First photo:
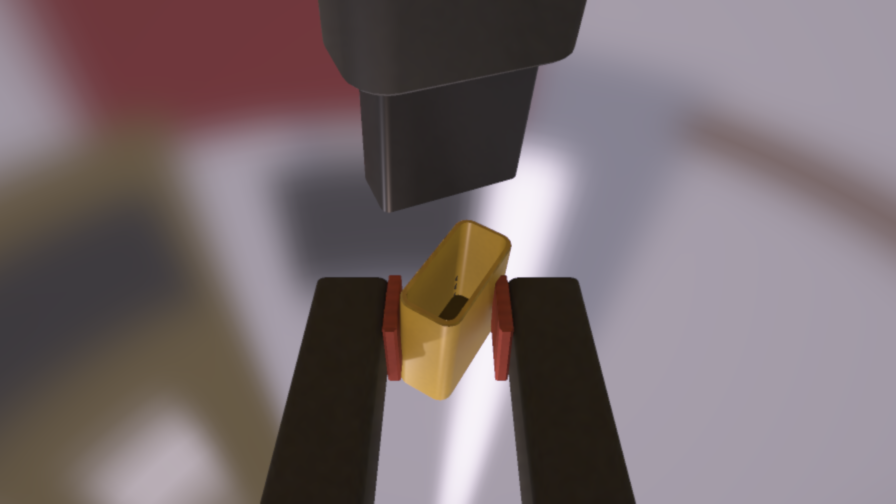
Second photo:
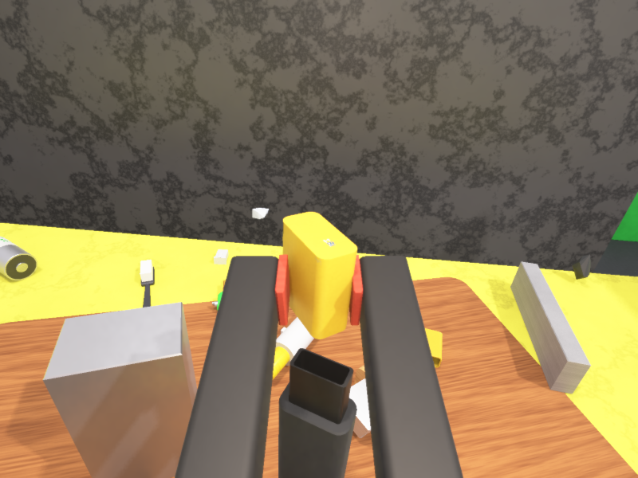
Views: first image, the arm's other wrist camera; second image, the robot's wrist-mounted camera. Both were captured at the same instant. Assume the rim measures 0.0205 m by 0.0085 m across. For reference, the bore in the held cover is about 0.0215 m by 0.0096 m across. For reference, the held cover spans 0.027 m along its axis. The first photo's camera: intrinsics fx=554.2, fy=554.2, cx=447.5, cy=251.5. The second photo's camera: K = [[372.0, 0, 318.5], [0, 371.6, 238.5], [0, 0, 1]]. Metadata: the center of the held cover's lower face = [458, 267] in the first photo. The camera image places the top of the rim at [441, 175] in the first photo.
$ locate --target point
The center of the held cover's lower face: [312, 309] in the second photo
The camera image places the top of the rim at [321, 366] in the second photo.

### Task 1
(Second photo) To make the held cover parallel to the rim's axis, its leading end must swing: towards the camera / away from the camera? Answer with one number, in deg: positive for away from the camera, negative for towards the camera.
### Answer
0
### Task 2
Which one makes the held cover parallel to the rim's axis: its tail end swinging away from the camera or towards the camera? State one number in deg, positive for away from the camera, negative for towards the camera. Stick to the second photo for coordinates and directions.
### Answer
0
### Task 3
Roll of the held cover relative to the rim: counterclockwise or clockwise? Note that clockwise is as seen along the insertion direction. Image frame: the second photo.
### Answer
Clockwise
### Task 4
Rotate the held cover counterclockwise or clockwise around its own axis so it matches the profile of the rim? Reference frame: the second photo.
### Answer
Counterclockwise
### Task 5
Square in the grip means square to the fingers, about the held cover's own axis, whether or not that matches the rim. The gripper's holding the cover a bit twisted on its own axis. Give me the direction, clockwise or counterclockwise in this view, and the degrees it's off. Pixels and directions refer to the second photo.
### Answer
Counterclockwise, 30°
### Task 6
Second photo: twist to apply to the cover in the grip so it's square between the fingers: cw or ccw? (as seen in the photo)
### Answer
cw
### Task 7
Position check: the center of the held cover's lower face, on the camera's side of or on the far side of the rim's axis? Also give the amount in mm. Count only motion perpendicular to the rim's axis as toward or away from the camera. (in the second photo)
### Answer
1.8 mm to the far side
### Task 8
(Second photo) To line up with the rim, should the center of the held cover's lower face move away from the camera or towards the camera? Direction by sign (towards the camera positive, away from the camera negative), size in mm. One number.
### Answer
1.8
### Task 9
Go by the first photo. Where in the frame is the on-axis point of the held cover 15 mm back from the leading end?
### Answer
[452, 315]
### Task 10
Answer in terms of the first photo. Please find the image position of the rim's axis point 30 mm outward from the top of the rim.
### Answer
[433, 298]
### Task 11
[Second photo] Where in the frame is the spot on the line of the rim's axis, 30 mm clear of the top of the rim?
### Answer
[328, 298]
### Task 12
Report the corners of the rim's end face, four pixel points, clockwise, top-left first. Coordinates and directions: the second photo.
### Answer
[300, 346], [354, 369], [345, 388], [288, 364]
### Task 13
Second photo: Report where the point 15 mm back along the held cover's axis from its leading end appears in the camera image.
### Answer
[315, 270]
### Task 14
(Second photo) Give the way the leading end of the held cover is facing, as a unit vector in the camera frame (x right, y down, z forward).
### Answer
[-0.06, 0.85, 0.52]
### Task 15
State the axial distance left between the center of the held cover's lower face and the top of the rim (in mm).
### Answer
23.3
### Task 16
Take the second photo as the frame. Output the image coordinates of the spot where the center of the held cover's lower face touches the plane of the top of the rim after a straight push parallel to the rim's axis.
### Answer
[309, 361]
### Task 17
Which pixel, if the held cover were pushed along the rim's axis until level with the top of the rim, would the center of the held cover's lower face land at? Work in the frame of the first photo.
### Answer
[471, 167]
